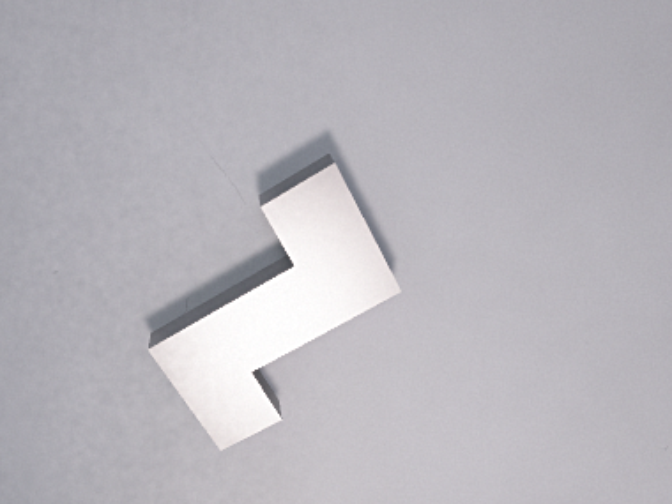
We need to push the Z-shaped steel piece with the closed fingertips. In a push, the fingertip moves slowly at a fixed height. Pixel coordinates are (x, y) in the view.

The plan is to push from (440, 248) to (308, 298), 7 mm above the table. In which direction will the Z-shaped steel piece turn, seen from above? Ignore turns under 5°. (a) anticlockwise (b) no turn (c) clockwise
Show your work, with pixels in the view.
In the view, it goes mostly left.
The center of mass is at (270, 313).
The push's line passes through the center of mass.
Pushing left, through the center of mass, slides it with almost no turn.
Answer: b
